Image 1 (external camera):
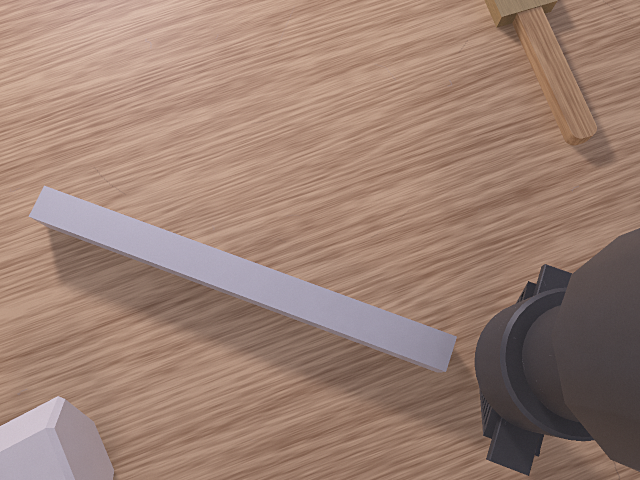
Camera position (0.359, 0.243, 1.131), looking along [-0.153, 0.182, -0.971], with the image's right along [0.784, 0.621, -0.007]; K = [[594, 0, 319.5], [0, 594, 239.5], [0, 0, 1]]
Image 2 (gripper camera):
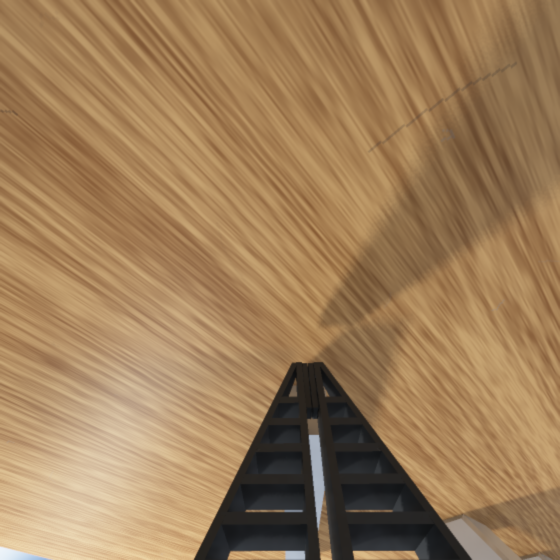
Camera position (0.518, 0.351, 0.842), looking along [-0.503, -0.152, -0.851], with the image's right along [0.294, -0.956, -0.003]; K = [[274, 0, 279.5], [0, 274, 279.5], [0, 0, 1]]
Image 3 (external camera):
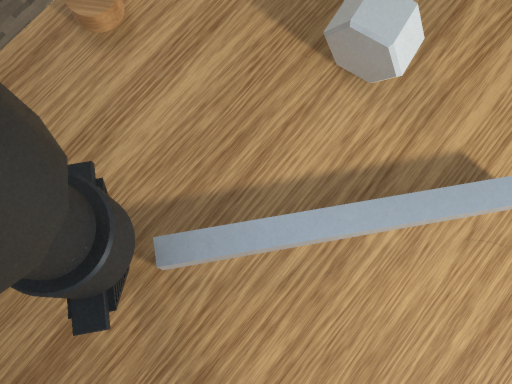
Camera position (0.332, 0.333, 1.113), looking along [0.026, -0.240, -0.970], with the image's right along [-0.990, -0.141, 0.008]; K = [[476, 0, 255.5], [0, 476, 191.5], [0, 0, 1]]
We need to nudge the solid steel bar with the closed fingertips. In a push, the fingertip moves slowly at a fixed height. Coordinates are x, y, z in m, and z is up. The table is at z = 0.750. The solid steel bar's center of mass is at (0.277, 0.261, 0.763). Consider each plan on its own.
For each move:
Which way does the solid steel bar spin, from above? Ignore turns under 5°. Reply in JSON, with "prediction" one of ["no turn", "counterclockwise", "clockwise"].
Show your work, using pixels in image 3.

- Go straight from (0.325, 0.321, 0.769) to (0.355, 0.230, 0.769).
Center of mass: (339, 222)
Path: (264, 293) to (242, 166)
Looking along the push, its line passes 0.064 m left of the center of mass.
Pushing on the left turns it clockwise.
Answer: {"prediction": "clockwise"}

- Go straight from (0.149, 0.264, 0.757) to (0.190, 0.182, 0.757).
Center of mass: (339, 222)
Path: (507, 251) to (456, 141)
Looking along the push, its line passes 0.113 m right of the center of mass.
Pushing on the right turns it counterclockwise.
Answer: {"prediction": "counterclockwise"}
